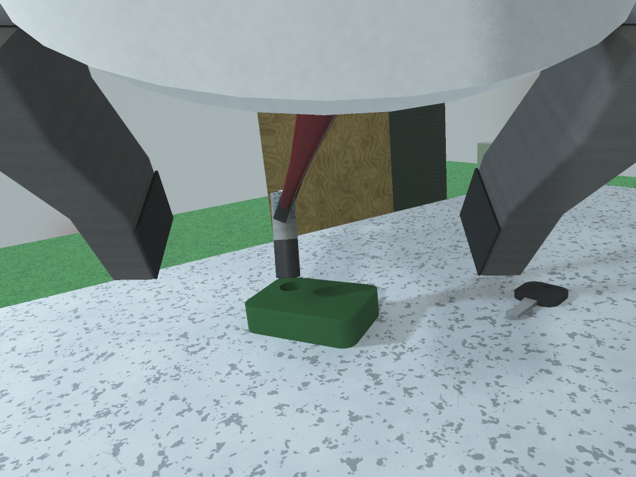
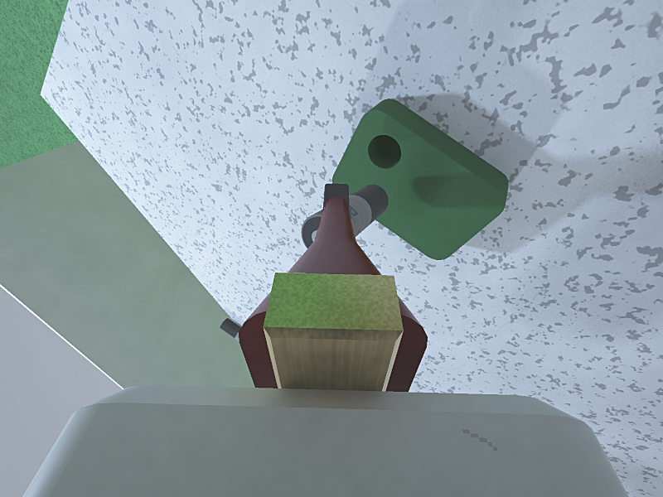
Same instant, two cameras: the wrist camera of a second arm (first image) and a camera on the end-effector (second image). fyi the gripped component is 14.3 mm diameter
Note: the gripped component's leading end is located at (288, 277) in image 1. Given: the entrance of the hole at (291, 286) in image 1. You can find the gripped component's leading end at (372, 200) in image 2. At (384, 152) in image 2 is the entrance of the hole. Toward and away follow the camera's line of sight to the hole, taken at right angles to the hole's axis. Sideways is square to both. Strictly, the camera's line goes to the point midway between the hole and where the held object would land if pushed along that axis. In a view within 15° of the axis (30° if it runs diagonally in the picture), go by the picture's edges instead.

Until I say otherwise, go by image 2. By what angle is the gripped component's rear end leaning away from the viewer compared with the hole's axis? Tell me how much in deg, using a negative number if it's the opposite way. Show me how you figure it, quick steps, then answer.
If it were straight, the gripped component would be seen about 37° from end-on
It's seen about 23° from end-on
Its rear end leans 37 - 23 = 14° toward the viewer, so its leading end points away from the viewer
So: -14

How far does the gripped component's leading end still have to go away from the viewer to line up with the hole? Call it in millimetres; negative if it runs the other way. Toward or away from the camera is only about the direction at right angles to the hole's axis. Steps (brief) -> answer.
Image 2: leading end at (372, 200), hole at (384, 152)
Image 1: leading end at (288, 277), hole at (291, 286)
Let g be the gap along the axis, d the offset away from image 2's camera, and s the offset to the right in image 2
s ≈ 9.5 mm
In image 2 it looks 17.9 mm out along the axis: 0.49 g + 0.87 d - 0.06 s = 17.9
In image 1 it looks 5.3 mm out along the axis: 0.93 g - 0.29 d - 0.23 s = 5.3
Solving: g = 12.5 mm, d = 14.2 mm
So: -14.2
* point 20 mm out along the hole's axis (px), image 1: (288, 256)
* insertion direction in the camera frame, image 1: [0.09, 0.96, 0.27]
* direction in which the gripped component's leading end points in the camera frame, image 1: [0.07, 1.00, -0.02]
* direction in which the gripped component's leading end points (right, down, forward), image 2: [0.43, -0.35, 0.83]
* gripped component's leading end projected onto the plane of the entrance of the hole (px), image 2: (382, 187)
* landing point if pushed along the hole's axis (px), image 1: (290, 297)
